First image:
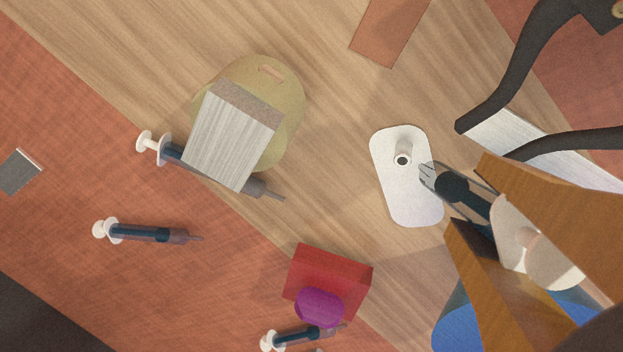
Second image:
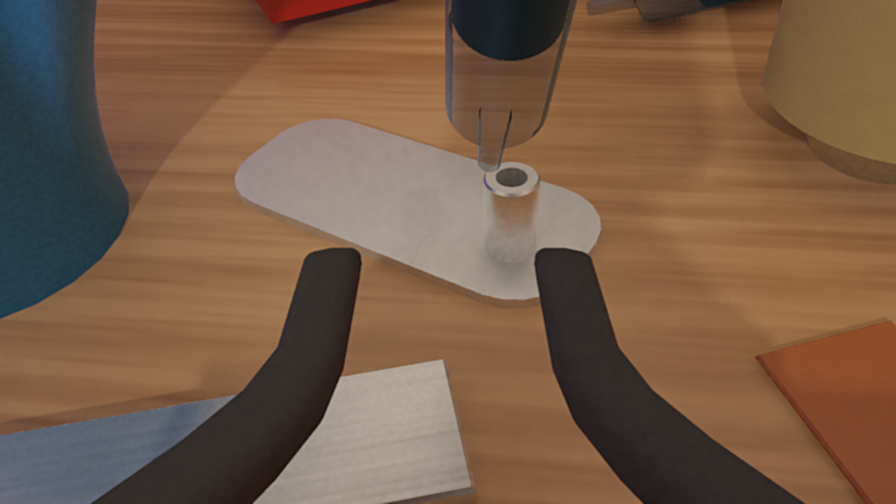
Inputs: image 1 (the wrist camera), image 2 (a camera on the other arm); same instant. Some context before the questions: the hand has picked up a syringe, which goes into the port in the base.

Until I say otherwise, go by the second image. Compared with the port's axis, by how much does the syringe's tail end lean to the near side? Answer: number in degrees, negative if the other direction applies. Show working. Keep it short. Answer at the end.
If it were straight, the syringe would be seen about 54° from end-on
It's seen about 26° from end-on
Its tail end leans 54 - 26 = 28° to the near side, so its tip points to the far side
Final answer: 28
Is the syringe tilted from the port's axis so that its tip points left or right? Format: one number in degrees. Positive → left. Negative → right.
4
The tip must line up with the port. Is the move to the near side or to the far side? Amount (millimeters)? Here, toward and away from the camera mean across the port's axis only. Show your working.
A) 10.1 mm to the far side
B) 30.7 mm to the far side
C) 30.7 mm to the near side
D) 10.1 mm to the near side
The second image: tip at (489, 161), port at (511, 177)
The first image: tip at (421, 166), port at (402, 161)
Let g be the gap along the axis, d the offset away from the second image's camera, and s the offset to the right in the second image
s ≈ -3.5 mm
In the second image it looks 2.3 mm out along the axis: 0.8 g + 0.6 d + 0.01 s = 2.3
In the first image it looks 9.5 mm across the axis (right is positive): -0.69 d - 0.72 s = 9.5
Solving: g = 10.5 mm, d = -10.1 mm
Final answer: A
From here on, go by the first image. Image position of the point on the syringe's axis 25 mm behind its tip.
(439, 178)
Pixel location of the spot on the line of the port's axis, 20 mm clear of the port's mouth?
(399, 183)
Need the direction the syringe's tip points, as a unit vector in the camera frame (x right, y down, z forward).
[-0.03, -0.23, 0.97]
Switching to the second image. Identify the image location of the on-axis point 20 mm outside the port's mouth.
(512, 70)
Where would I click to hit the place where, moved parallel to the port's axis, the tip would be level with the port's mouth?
(490, 215)
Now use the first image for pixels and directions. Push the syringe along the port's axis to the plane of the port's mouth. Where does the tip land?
(421, 155)
